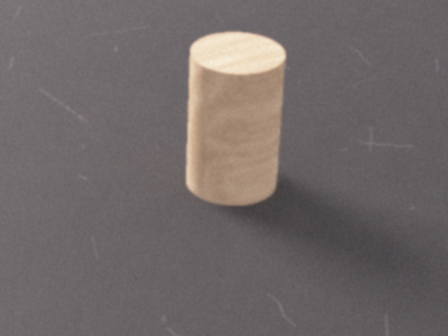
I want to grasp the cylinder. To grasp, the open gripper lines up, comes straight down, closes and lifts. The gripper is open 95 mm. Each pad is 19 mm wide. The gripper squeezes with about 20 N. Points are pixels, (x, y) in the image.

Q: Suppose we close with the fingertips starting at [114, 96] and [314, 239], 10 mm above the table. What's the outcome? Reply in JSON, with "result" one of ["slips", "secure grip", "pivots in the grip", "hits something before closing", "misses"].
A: {"result": "secure grip"}
